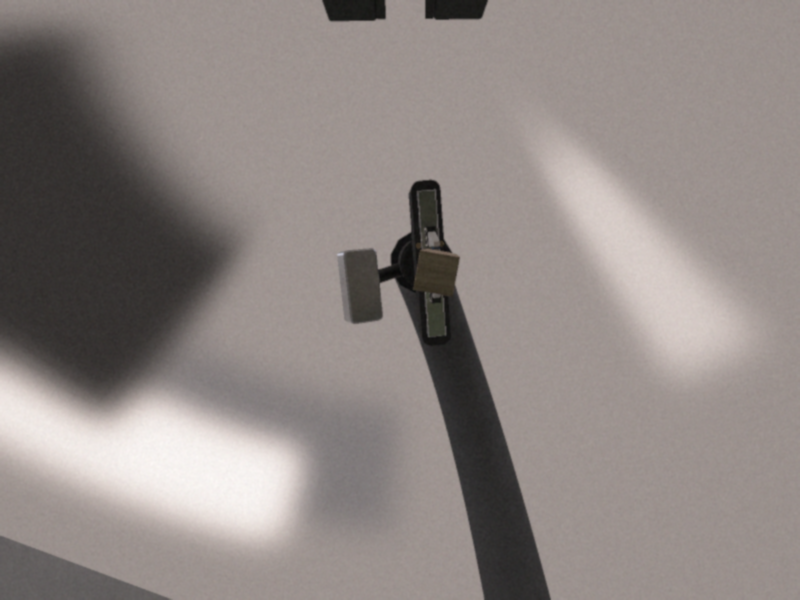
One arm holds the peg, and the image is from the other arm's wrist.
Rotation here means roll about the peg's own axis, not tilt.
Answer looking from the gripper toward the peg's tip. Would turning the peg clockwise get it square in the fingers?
yes
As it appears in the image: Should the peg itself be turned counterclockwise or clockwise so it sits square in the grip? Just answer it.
counterclockwise
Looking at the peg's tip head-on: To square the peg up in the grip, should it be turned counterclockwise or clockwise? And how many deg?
counterclockwise, 14°
